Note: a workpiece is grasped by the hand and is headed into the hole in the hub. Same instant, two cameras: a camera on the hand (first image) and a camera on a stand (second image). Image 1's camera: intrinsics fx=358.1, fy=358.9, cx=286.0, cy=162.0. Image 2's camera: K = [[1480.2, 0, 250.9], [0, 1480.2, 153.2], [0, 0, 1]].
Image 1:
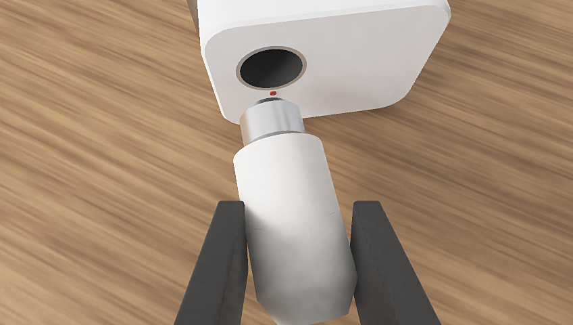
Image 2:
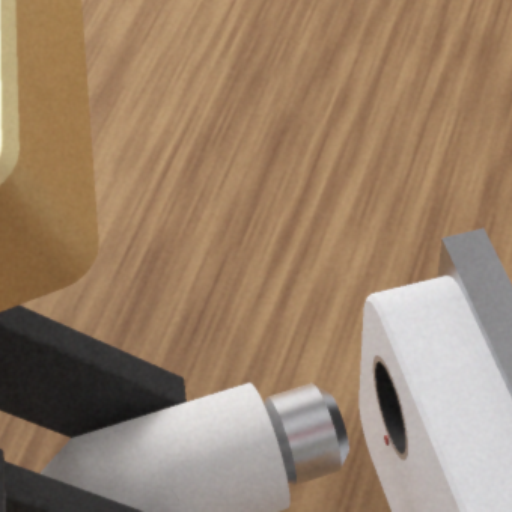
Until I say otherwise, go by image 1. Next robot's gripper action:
Tilt the workpiece's rear end 3.6° to the left, pivoting on its tip. Shift the workpiece 2.5 mm to the right and 4.7 mm nearer to the camera. Then guide it straight in.

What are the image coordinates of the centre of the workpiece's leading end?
(268, 109)

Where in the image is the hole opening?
(271, 70)

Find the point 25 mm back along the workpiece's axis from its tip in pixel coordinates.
(286, 193)

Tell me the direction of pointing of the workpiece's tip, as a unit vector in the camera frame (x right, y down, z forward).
[-0.21, -0.91, 0.35]

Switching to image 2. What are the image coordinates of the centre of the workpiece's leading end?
(337, 423)

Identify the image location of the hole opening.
(390, 407)

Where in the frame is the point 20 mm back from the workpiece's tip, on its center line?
(237, 455)

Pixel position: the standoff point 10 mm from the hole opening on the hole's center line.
(339, 420)

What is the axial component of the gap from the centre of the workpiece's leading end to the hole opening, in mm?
9.6

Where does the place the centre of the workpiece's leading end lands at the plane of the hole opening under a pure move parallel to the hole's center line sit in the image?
(385, 410)

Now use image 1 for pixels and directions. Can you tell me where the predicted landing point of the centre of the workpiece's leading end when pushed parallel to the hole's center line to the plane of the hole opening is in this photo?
(264, 80)

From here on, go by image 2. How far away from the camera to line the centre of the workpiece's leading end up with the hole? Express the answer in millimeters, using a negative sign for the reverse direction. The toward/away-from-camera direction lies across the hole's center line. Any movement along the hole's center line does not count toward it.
-5.3

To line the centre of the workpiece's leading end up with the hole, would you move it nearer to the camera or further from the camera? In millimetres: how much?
5.3 mm nearer
